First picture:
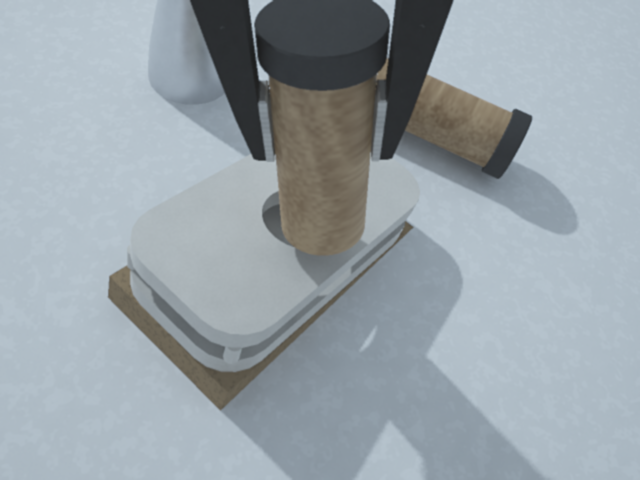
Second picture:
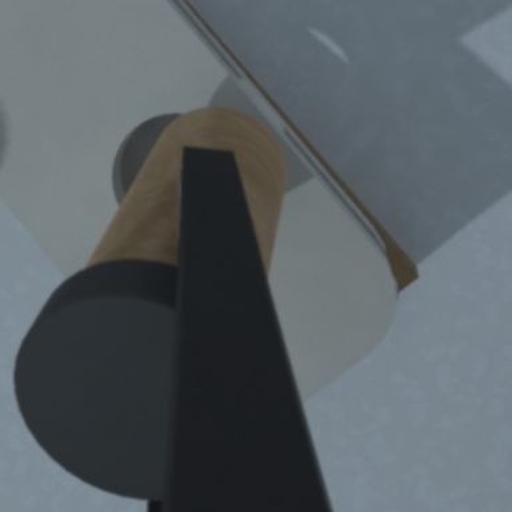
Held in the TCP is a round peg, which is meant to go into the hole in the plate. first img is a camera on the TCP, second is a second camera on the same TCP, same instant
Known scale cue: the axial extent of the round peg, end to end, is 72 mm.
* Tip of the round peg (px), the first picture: [323, 223]
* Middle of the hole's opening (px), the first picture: [301, 217]
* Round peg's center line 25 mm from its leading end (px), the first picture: [322, 167]
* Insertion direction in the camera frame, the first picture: [-0.25, 0.63, 0.74]
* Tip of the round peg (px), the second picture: [219, 170]
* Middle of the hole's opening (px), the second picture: [176, 179]
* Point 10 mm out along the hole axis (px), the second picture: [168, 188]
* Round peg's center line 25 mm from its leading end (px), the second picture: [197, 228]
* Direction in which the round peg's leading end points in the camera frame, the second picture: [0.19, -0.33, 0.93]
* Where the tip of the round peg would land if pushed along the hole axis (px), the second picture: [224, 162]
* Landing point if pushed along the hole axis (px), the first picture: [316, 240]
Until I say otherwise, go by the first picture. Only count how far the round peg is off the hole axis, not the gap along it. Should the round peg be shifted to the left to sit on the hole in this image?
Yes
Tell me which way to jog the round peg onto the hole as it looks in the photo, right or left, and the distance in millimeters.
Left, 7.7 millimeters
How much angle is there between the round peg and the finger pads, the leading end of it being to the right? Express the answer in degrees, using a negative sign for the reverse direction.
0
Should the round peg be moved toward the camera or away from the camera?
away from the camera
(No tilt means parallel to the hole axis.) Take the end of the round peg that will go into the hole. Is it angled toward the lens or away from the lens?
Away from the lens
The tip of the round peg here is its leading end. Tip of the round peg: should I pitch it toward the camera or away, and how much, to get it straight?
Toward, 4°
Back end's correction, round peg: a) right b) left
a
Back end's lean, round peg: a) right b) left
b
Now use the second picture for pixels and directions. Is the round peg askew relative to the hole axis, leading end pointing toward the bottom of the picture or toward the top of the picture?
Up
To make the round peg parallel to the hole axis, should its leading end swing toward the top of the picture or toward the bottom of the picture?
Down
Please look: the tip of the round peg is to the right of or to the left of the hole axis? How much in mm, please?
Right, 10.4 mm
